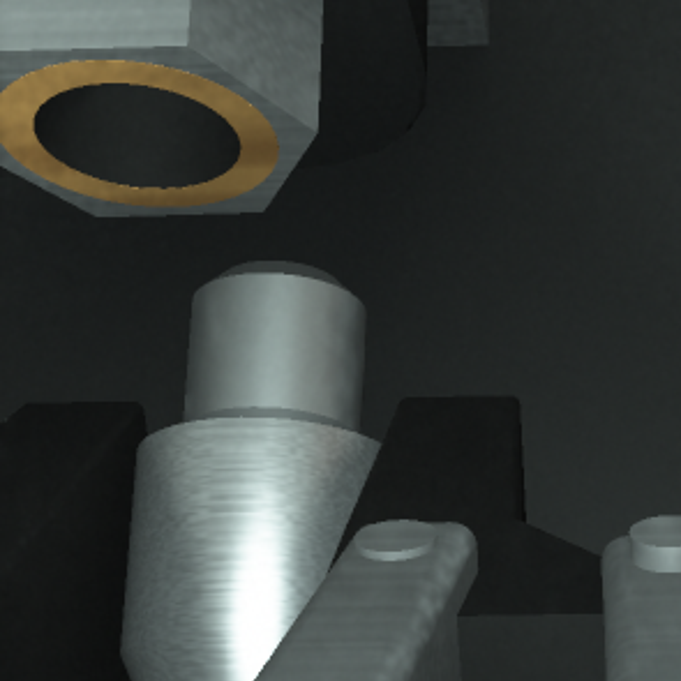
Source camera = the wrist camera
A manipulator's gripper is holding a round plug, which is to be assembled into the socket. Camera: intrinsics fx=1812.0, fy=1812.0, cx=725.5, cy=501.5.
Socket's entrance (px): (138, 138)
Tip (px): (281, 286)
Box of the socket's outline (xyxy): [33, 82, 240, 188]
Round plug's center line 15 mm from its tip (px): (270, 475)
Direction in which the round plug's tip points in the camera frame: [-0.02, -0.95, 0.31]
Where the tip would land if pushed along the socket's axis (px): (283, 243)
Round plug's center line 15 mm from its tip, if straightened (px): (272, 472)

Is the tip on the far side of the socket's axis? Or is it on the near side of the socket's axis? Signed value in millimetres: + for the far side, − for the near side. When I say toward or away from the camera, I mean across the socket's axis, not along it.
12.9

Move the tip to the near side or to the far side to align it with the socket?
Near side

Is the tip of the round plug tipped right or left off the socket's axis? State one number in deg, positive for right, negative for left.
0

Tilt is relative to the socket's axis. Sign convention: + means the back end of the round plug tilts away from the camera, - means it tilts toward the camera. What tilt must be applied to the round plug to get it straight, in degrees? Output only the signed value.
-3

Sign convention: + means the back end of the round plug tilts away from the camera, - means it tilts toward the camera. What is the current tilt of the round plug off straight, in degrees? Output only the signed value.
+3
